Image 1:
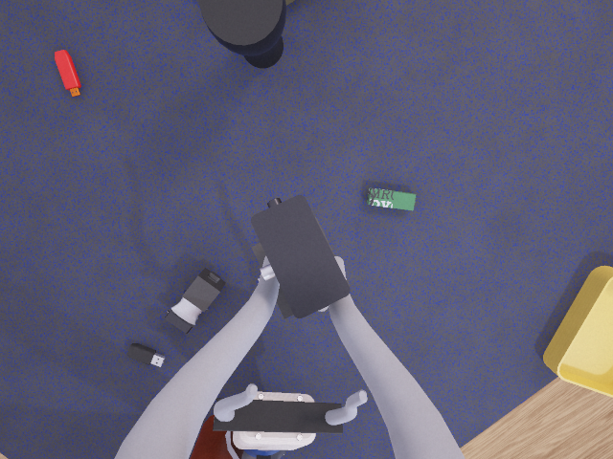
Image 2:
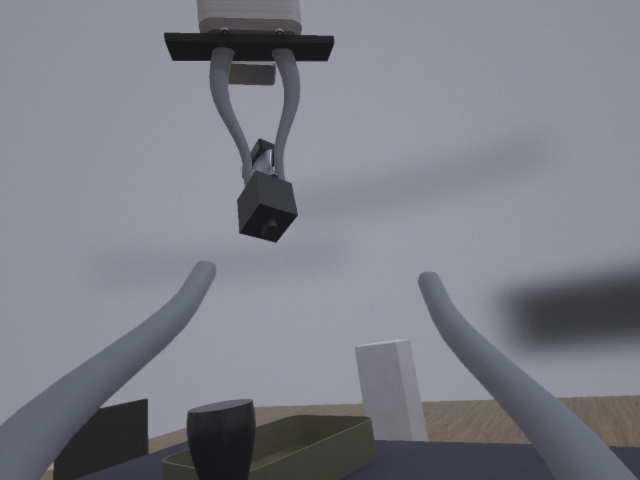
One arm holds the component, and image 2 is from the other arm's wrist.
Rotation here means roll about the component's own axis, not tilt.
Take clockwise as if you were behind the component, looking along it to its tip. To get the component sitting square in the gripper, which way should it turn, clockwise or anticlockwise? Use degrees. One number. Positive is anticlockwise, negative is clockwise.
-28
